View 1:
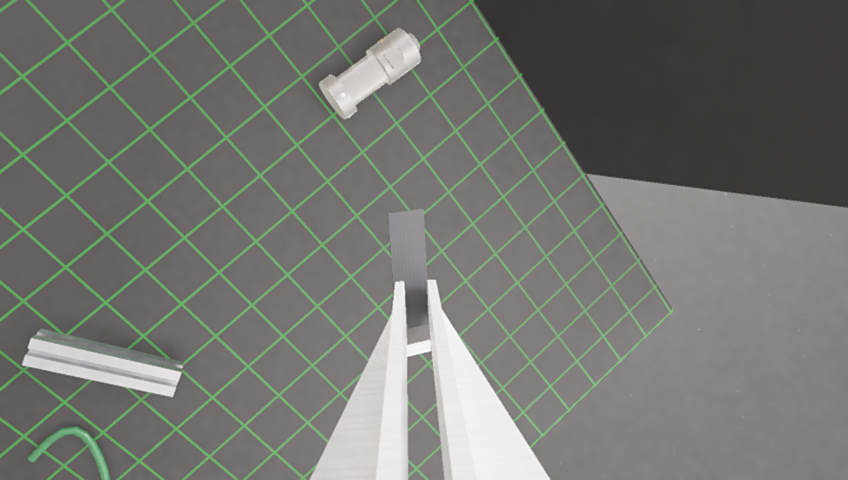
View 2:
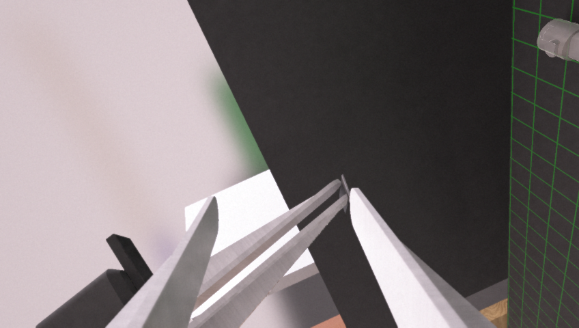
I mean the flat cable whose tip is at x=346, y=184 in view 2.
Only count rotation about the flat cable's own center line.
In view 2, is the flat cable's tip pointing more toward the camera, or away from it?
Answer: toward

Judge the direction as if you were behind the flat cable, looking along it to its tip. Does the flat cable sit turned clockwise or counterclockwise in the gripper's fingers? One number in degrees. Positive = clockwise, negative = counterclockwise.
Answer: -22

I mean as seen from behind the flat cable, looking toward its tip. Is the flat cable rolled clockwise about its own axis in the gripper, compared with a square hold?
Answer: no

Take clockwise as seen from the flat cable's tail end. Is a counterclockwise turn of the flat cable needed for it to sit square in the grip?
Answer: no
